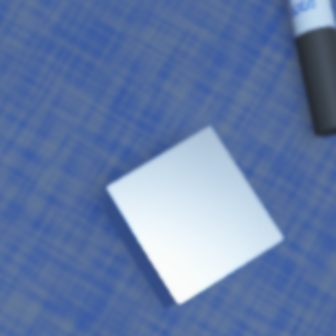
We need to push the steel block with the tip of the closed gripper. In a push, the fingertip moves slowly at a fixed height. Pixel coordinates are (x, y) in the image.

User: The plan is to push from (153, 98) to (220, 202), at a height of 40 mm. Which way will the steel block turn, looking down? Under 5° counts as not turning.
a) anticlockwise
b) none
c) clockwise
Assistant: c
